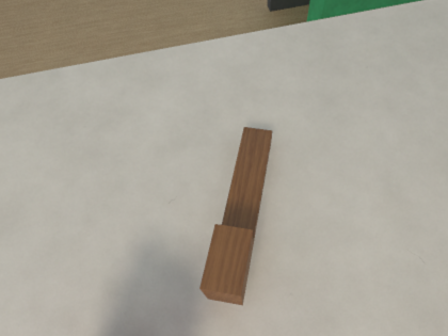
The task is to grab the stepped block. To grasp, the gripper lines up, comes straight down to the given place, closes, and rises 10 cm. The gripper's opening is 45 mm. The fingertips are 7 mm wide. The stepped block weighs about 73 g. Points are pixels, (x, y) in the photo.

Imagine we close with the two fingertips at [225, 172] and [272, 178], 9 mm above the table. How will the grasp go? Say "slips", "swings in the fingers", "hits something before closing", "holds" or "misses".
holds
